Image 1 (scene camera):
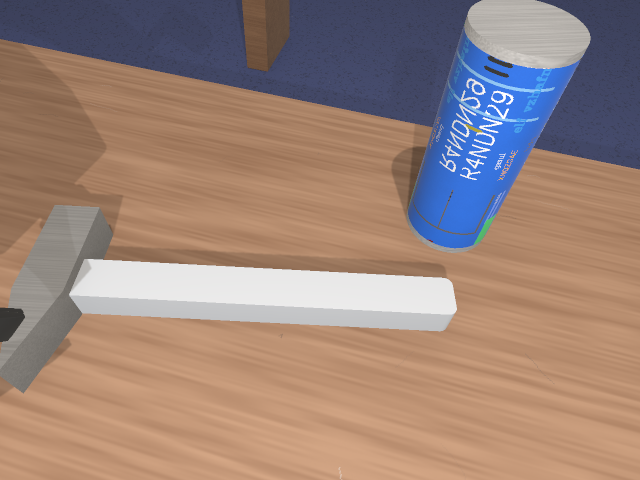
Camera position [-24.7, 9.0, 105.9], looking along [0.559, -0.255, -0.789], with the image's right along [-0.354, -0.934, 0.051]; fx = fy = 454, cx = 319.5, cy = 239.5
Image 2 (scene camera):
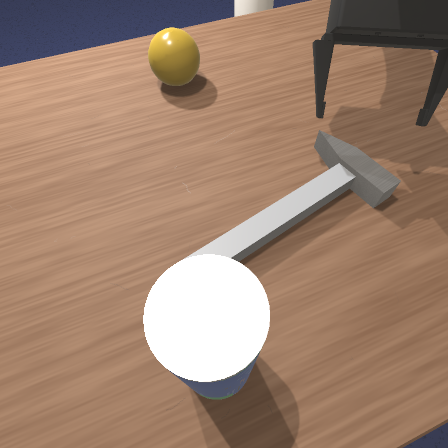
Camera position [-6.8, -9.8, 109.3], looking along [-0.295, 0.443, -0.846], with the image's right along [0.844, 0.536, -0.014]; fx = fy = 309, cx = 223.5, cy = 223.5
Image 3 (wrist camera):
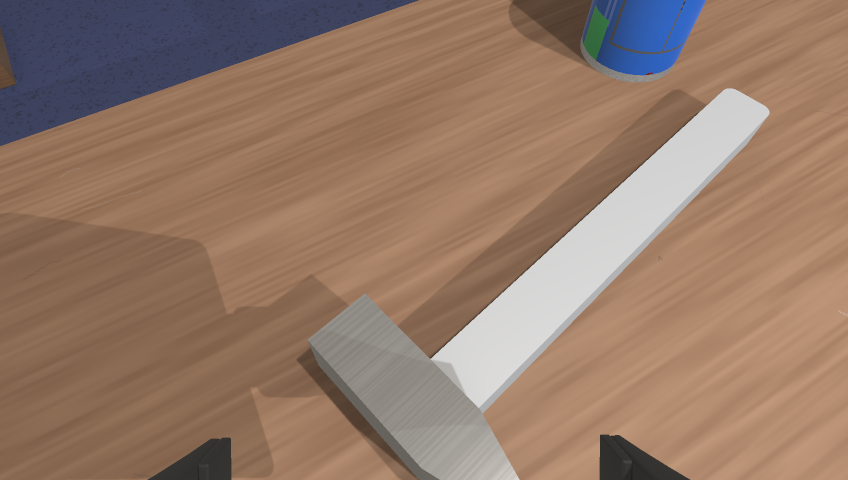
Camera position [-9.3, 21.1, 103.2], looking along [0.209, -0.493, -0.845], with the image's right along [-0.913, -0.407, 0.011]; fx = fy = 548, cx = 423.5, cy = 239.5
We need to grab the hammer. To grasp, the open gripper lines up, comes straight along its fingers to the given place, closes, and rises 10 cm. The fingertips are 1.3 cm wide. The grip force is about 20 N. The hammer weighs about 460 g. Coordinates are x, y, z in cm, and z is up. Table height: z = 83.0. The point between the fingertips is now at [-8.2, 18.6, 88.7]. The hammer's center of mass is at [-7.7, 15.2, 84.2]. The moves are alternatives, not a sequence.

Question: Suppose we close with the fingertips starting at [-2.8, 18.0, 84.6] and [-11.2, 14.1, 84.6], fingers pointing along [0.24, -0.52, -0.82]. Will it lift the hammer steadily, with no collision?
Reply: No.

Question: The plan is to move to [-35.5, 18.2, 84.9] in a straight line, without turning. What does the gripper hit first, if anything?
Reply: The ball

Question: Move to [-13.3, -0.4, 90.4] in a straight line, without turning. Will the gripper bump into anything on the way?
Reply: No
